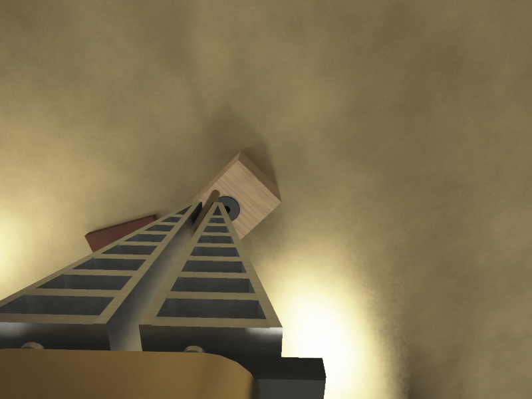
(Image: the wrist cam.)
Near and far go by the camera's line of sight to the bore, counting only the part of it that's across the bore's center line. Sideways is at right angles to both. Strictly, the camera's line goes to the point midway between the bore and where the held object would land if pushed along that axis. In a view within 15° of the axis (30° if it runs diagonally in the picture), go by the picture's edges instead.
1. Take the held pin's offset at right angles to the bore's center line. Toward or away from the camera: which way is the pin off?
Toward the camera
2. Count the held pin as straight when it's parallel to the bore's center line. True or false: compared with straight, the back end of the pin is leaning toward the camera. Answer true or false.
false
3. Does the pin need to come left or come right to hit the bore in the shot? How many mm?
Right, 10 mm
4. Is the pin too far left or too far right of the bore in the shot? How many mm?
Left, 10 mm
